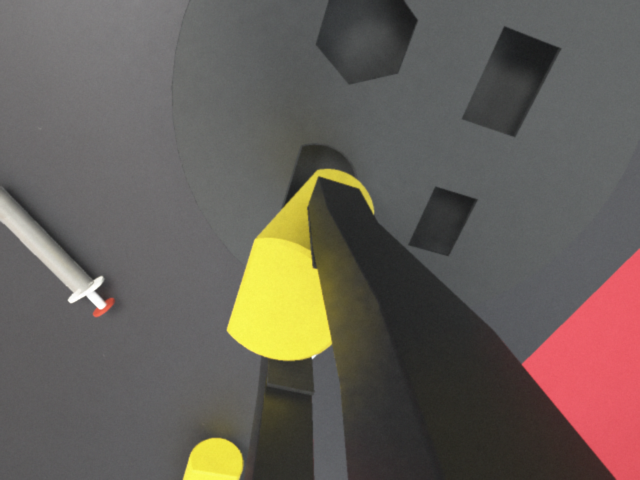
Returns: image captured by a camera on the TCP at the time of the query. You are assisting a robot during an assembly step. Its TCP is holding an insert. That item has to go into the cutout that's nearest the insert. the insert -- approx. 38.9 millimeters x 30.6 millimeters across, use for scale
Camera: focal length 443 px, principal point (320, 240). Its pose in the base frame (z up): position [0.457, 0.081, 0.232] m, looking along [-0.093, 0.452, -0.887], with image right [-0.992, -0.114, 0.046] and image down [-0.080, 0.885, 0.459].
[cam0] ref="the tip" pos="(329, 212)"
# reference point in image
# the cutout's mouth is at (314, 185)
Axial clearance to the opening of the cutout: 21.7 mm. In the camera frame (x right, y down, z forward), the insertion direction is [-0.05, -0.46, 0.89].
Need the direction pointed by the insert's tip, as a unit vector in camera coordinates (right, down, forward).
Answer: [0.21, -0.38, 0.90]
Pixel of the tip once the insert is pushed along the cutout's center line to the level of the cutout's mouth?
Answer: (326, 194)
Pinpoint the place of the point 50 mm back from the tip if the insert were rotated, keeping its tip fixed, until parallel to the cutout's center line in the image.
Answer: (339, 272)
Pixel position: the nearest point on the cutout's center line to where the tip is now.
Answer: (316, 203)
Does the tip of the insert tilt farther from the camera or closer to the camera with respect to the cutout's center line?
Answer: farther
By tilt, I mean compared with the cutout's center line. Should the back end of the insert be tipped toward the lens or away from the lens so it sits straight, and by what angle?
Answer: Away from the lens, 6°
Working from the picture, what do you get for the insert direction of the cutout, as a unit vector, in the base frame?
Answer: [0.00, 0.00, -1.00]
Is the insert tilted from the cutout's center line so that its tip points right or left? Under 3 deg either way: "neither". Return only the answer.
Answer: right
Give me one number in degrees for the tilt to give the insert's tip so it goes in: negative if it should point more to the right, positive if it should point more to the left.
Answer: +14°
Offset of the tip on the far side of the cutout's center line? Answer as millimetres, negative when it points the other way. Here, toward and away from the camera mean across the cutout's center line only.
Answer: 4.9
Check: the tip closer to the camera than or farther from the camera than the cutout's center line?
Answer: farther
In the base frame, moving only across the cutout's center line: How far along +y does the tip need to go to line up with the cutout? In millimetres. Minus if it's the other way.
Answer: -3.6
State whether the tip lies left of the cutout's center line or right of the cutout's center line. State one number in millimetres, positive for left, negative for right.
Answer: -5.1
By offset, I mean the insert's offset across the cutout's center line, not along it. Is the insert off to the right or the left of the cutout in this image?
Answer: The right
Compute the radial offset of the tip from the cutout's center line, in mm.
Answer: 7.1 mm
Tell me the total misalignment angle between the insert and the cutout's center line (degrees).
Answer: 15 deg
